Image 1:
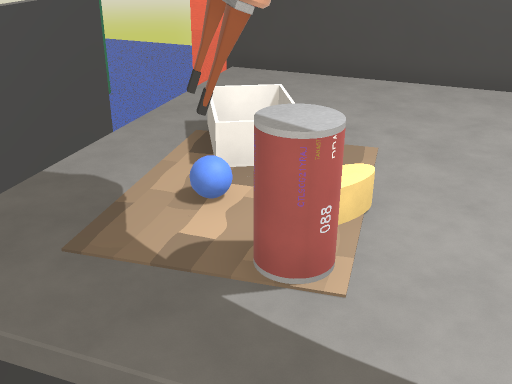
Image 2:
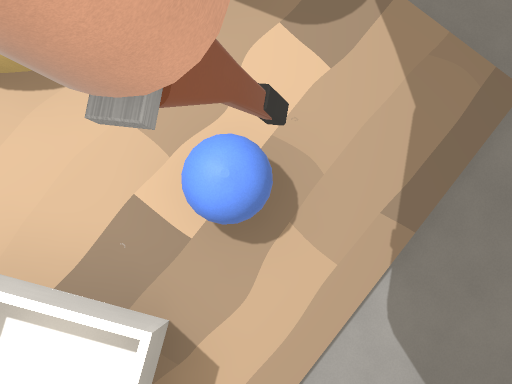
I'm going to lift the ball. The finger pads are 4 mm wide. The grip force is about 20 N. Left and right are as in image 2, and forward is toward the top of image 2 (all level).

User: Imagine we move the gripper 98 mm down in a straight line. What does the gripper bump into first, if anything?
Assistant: The ball
